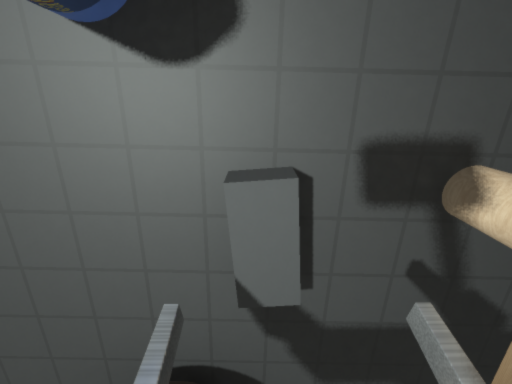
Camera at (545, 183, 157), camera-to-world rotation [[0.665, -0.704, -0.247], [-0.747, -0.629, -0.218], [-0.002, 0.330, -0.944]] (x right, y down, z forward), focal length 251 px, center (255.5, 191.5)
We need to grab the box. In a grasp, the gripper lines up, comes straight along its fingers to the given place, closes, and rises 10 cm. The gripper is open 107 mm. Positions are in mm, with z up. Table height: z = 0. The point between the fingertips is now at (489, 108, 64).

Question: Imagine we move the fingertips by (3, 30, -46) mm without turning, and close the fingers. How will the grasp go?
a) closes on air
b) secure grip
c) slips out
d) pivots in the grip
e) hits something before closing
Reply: b

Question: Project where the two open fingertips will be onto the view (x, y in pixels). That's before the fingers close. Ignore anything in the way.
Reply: (166, 226) and (340, 224)

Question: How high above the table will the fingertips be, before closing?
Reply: 18 mm
